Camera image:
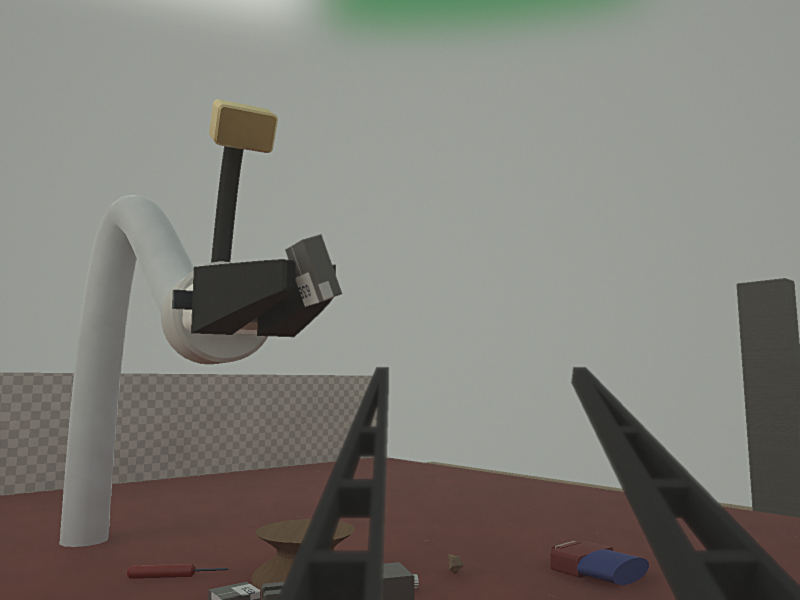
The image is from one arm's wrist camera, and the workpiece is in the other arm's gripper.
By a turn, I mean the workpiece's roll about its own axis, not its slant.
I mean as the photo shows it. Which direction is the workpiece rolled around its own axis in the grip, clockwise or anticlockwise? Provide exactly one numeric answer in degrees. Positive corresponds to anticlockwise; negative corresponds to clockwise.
22
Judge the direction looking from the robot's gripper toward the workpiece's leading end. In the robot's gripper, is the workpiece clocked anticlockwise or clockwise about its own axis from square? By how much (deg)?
22° clockwise
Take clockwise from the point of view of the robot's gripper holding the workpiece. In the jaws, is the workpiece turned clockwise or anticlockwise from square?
clockwise
